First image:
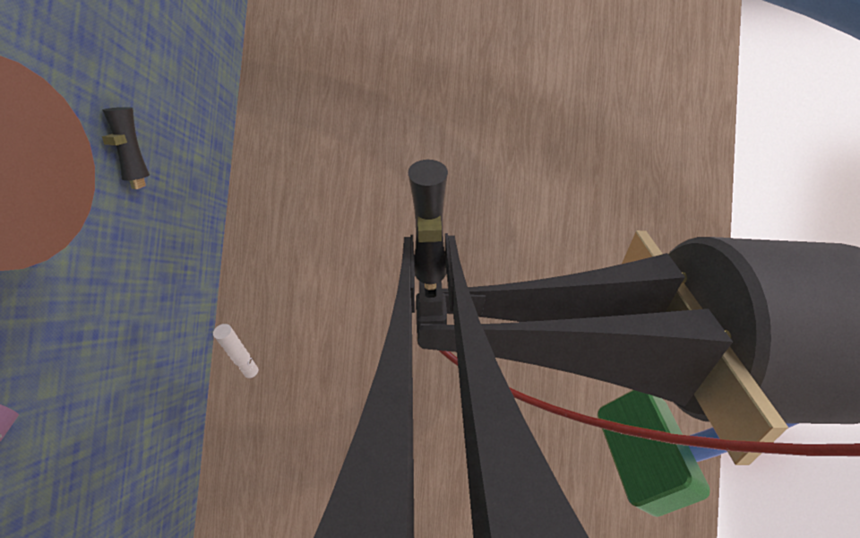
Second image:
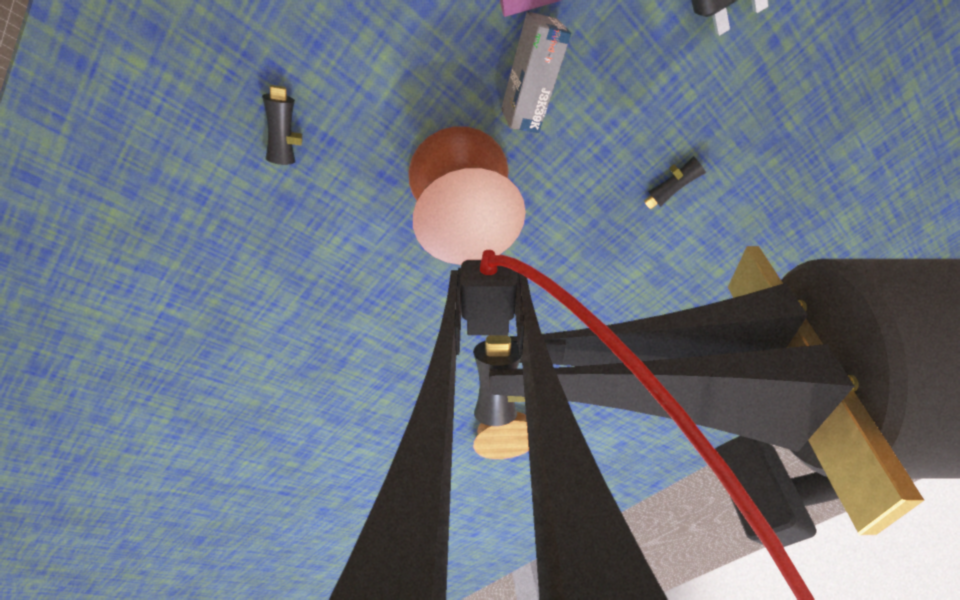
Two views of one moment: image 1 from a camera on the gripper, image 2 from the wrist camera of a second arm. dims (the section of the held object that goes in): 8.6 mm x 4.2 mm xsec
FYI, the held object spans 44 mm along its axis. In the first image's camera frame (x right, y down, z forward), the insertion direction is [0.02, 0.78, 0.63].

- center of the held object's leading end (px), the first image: [430, 281]
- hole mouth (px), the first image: [430, 289]
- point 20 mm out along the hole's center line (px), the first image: [429, 247]
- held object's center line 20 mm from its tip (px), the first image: [429, 236]
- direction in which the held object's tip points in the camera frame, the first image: [0.02, 0.78, 0.63]
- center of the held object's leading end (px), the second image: [498, 339]
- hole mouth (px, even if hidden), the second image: [487, 325]
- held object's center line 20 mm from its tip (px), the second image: [496, 376]
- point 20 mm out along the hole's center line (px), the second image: [487, 364]
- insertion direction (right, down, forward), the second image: [0.00, -0.72, -0.69]
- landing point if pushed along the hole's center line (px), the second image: [499, 325]
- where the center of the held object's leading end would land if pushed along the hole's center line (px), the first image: [430, 296]
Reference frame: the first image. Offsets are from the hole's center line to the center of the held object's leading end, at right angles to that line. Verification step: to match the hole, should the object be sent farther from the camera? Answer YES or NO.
YES
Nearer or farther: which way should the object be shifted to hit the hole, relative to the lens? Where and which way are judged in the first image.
Farther
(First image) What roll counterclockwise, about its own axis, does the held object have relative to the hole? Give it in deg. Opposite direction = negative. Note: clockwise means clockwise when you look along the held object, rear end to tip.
0.0
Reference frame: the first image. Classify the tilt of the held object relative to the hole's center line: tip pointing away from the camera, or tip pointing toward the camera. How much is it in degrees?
0.1° toward
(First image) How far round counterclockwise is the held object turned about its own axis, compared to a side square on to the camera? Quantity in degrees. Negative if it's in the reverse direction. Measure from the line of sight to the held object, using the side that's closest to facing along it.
+1.1
